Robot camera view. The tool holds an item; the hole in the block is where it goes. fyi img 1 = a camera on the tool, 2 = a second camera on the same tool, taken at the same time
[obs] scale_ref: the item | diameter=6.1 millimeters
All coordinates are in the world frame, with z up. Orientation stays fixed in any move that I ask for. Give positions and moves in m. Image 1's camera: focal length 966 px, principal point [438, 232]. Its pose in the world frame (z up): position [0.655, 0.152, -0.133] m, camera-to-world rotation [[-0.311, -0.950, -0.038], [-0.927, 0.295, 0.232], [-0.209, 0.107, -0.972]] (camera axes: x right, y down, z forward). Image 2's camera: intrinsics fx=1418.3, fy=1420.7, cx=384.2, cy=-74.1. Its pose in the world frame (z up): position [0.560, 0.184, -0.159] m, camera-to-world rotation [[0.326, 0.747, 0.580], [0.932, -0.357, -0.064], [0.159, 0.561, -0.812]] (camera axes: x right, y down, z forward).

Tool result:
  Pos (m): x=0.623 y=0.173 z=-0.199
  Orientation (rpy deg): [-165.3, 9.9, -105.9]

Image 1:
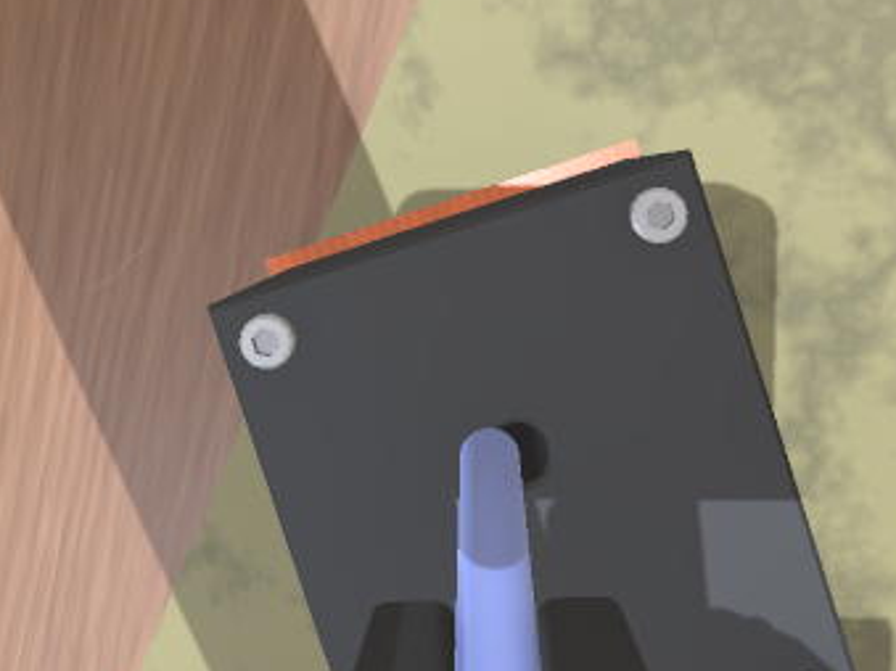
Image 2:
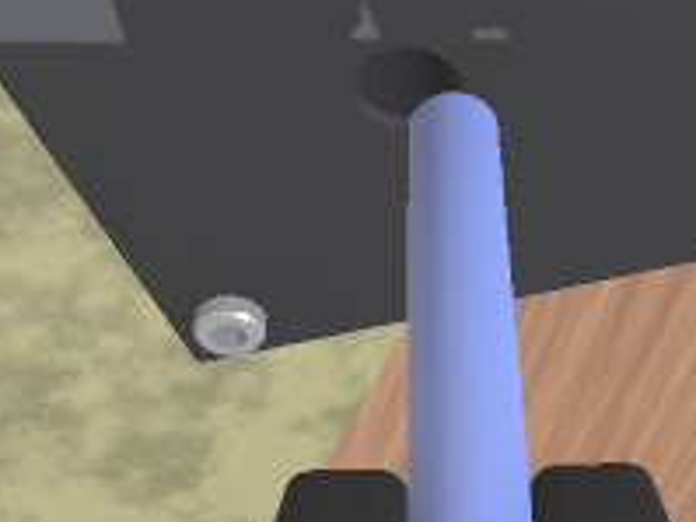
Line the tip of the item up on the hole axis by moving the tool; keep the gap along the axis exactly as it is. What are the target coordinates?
x=0.621 y=0.170 z=-0.199
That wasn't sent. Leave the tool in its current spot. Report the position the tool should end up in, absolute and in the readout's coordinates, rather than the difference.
x=0.623 y=0.173 z=-0.199
